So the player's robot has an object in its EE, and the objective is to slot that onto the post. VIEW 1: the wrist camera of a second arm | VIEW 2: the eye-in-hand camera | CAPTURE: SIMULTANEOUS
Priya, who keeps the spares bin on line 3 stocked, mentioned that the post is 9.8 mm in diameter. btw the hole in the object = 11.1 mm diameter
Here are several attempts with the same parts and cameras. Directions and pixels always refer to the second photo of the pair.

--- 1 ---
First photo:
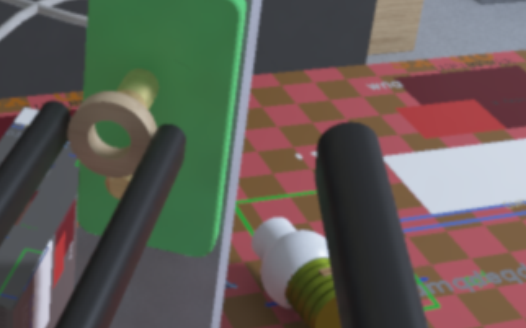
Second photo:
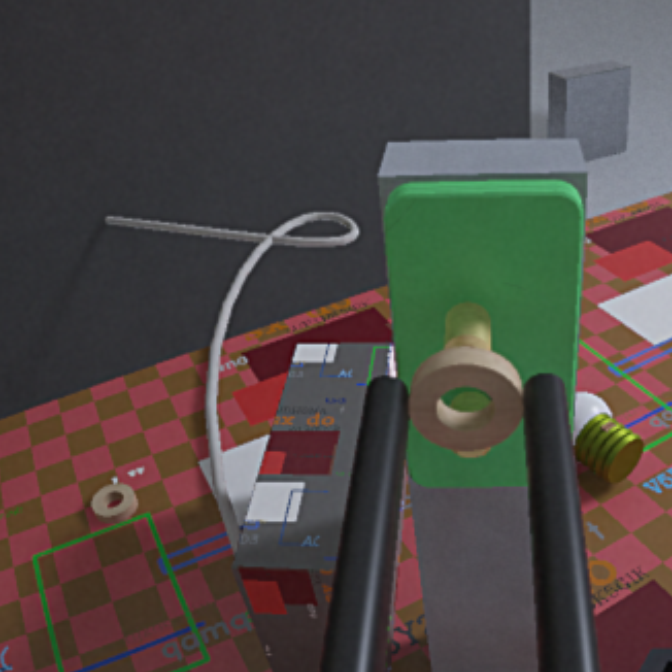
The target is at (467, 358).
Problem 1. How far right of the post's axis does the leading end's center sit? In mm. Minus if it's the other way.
0.0

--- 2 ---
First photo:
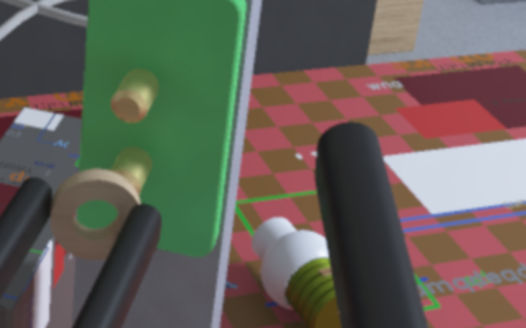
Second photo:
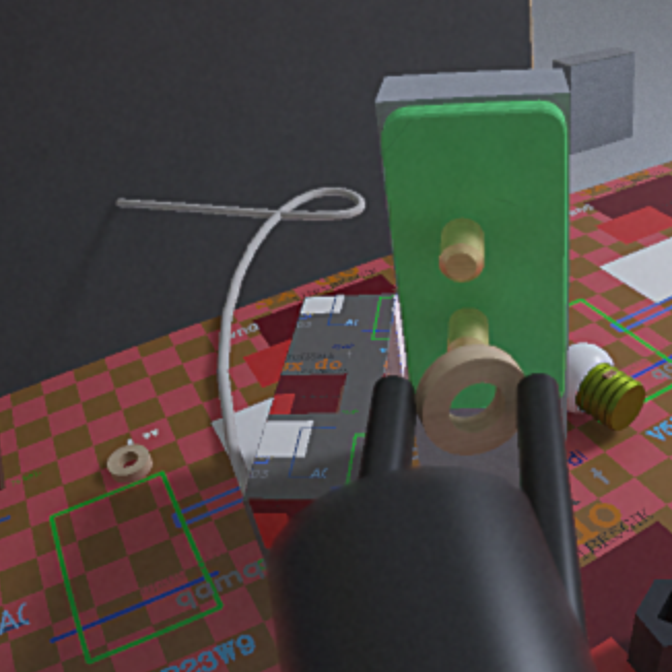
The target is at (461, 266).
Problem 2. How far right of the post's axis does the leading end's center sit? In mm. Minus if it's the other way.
2.3

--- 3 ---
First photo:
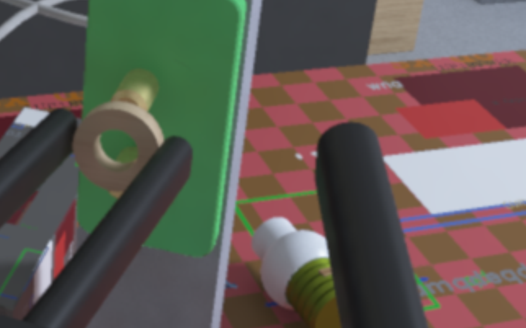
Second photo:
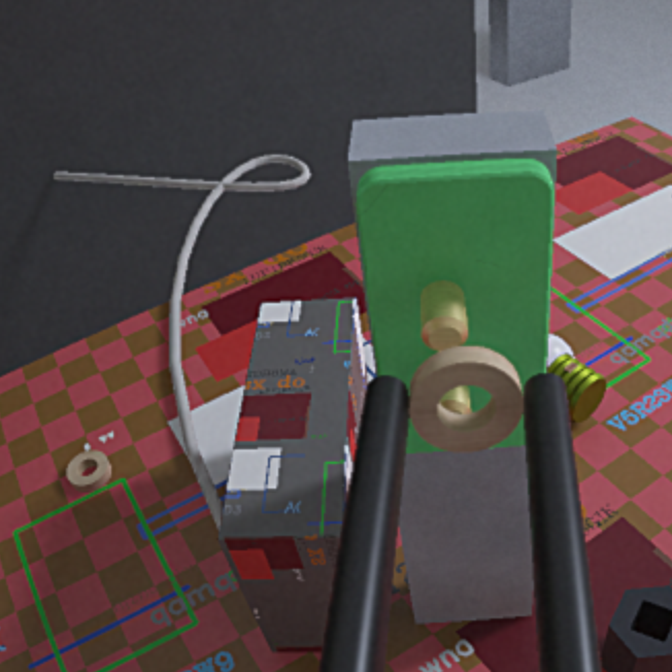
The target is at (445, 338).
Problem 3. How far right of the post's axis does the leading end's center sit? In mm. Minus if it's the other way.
3.1

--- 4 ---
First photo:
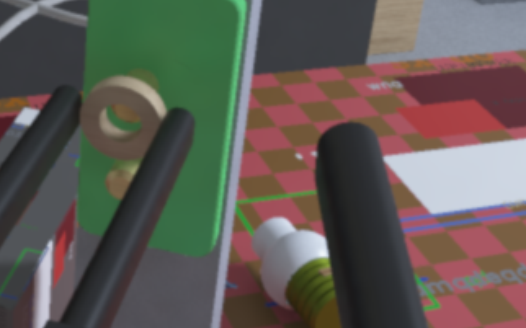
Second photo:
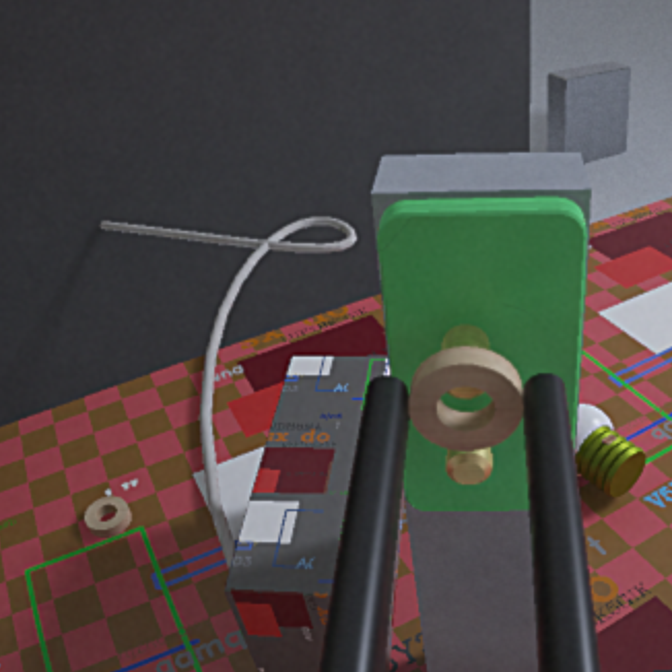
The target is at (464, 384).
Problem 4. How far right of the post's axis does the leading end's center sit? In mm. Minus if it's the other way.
0.3
